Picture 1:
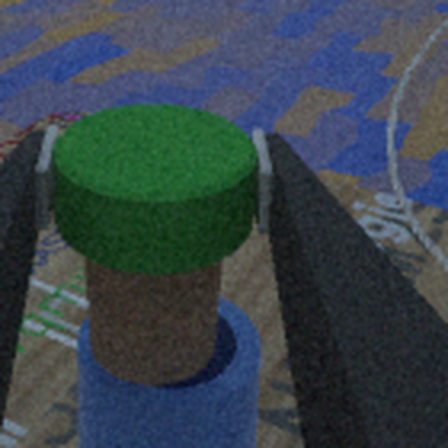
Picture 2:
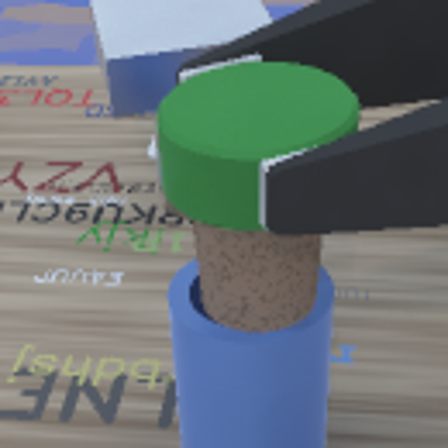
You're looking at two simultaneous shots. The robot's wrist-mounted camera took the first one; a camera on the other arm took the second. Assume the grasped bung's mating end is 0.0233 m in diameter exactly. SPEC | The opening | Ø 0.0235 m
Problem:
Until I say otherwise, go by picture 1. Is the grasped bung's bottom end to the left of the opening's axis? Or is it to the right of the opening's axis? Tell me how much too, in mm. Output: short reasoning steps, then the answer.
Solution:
Lower end at [152, 340], opening at [168, 340]
Gap along the axis ≈ 0.1 mm
Pushed straight in, it lands at [152, 341]
Its miss has a component of 16.4 px to the left
Scale that way ≈ 5.79 px/mm
Offset = 16.4 / 5.79 = 2.8 mm
So: left, 2.8 mm
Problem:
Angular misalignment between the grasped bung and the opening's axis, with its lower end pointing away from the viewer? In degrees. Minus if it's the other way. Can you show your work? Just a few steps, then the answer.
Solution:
Lower end at [152, 340]
30 mm back along its center line: [154, 186]
If it were straight, that would be at [154, 186]
The difference has a component of 0.0 px toward the viewer
At about 3.1 px/mm, that's 0.0 / 3.1 = 0.0 mm
Its top leans asin(0.0 / 30) = 0° that way
So: 0
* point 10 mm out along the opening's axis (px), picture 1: [169, 290]
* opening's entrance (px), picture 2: [250, 290]
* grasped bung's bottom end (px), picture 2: [258, 297]
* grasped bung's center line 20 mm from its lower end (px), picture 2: [258, 202]
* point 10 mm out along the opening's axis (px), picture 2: [249, 245]
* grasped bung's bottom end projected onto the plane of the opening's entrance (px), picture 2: [258, 297]
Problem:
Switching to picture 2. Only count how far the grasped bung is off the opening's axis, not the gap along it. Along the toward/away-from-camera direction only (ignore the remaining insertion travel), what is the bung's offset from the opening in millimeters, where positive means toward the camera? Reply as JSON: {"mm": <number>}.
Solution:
{"mm": 2.4}
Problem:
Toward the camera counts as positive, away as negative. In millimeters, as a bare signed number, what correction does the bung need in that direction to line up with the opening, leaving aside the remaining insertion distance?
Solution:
-2.4
